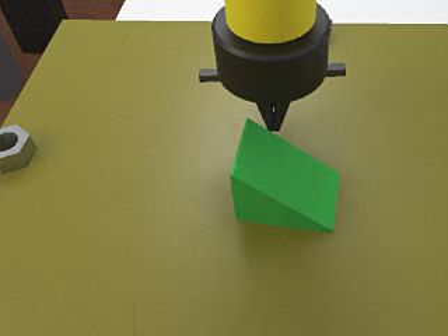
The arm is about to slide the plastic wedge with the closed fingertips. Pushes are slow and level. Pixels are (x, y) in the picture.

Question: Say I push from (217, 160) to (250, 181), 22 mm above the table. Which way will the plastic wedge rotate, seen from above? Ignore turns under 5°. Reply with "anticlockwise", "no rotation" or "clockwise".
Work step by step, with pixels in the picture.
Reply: In the picture, it goes mostly right.
The center of mass is at (275, 180).
The push's line passes below the center of mass.
Pushing right, below the center of mass, turns it counterclockwise.
Answer: anticlockwise
